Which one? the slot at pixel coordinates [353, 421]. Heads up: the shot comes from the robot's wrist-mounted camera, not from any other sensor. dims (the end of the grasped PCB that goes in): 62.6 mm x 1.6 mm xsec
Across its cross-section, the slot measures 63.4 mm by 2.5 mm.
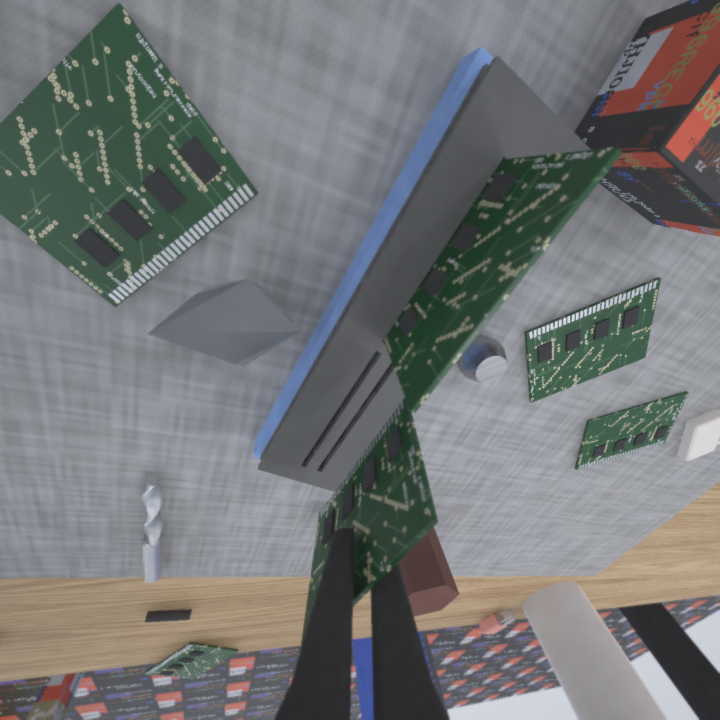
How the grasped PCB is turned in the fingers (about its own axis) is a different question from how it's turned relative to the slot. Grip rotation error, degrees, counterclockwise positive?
-30°

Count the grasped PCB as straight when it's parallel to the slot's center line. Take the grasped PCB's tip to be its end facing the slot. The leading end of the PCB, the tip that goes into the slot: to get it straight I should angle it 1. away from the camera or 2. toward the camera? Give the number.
2

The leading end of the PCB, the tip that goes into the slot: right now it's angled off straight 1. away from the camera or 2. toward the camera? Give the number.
1

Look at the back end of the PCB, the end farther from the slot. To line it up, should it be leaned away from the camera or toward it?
Away

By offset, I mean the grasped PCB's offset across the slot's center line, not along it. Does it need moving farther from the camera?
No.

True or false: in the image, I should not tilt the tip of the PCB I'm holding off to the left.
False

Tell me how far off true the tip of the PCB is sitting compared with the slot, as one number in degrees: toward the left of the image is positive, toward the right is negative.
-6°
